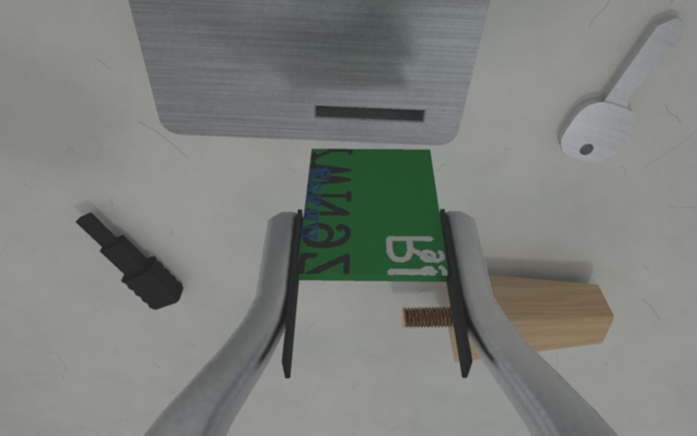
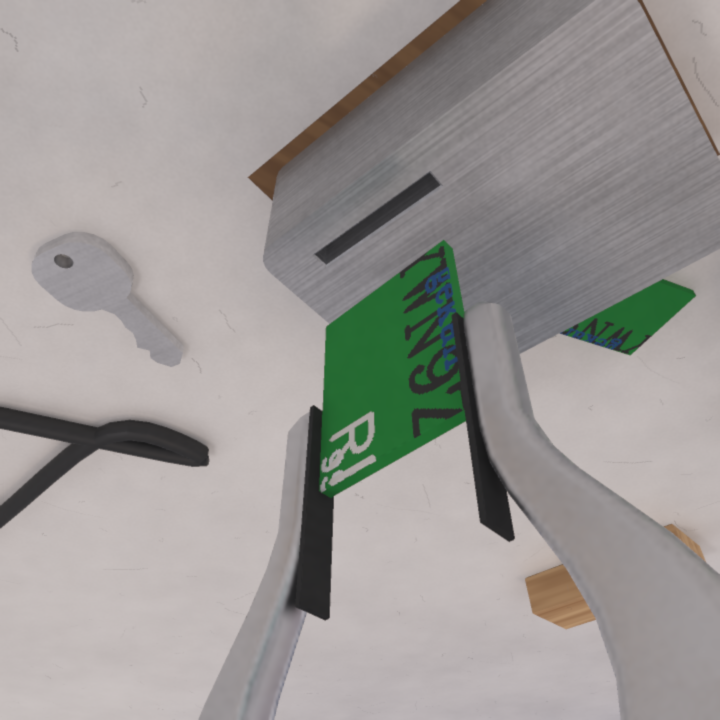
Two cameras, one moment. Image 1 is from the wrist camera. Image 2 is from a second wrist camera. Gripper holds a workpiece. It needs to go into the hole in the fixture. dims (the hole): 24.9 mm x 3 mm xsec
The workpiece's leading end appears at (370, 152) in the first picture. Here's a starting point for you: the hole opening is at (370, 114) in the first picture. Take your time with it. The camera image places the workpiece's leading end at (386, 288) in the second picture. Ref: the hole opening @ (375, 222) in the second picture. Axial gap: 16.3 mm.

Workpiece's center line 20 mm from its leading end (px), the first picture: (371, 223)
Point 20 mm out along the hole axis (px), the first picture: (372, 171)
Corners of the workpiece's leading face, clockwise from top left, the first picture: (311, 147), (430, 148), (429, 156), (312, 156)
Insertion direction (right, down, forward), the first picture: [0.00, -0.71, 0.71]
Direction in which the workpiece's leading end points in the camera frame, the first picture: [0.02, -0.71, 0.71]
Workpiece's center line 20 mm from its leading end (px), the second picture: (391, 382)
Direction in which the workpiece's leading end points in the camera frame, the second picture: [-0.01, -0.70, 0.72]
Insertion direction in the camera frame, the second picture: [0.00, -0.71, 0.71]
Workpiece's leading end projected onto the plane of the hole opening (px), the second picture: (383, 227)
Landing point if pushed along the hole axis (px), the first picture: (368, 107)

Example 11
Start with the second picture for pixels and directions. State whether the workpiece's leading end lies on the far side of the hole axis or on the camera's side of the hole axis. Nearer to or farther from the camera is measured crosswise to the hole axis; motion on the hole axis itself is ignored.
Far side

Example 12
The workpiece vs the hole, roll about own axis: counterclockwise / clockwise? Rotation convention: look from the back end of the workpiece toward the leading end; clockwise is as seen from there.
Counterclockwise

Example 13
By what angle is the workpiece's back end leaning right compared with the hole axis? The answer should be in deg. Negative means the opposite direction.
1
